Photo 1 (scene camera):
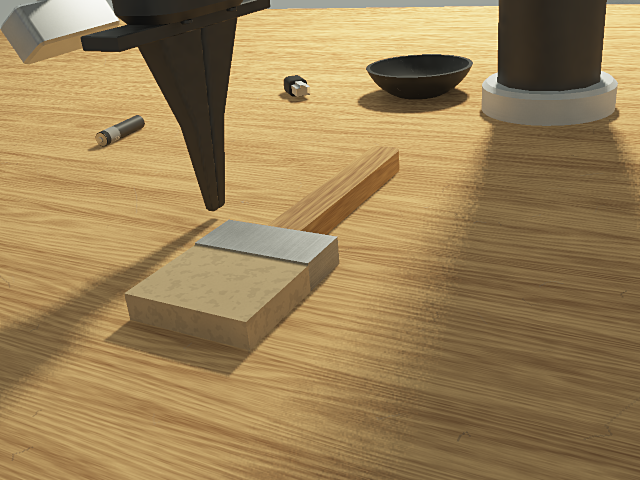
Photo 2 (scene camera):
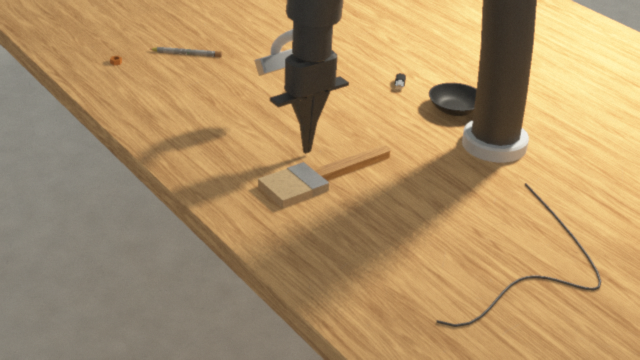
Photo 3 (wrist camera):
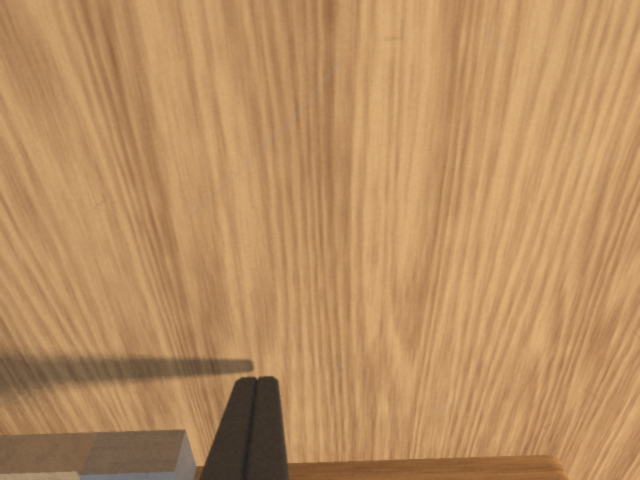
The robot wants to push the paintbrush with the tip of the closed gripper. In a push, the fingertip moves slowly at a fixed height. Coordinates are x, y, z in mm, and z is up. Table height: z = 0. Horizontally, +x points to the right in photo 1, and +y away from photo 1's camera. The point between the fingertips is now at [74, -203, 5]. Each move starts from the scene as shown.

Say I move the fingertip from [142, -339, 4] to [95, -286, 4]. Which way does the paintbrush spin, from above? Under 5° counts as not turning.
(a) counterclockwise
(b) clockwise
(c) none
b

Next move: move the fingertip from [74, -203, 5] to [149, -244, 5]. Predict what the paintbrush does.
It slides, and turns clockwise by about 30° (seen from above).

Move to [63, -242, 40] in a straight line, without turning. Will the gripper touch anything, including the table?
No

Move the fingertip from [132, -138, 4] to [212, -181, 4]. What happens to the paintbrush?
It slides, and turns clockwise by about 25° (seen from above).

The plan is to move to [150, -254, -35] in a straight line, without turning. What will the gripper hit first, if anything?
The table

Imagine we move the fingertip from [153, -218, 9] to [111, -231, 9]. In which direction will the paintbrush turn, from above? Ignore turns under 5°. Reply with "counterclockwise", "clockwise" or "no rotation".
counterclockwise

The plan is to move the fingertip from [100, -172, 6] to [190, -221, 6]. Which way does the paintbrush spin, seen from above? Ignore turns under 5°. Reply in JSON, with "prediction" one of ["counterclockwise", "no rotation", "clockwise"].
{"prediction": "clockwise"}

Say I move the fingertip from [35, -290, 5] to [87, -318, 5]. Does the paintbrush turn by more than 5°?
Yes.

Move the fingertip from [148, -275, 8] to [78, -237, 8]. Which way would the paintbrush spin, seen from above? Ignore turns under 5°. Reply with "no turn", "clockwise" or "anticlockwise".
clockwise

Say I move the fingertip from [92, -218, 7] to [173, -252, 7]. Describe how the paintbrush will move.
It slides, and turns clockwise by about 40° (seen from above).

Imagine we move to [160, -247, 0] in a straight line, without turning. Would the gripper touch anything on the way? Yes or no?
Yes

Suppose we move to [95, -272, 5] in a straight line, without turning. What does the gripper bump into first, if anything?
The paintbrush
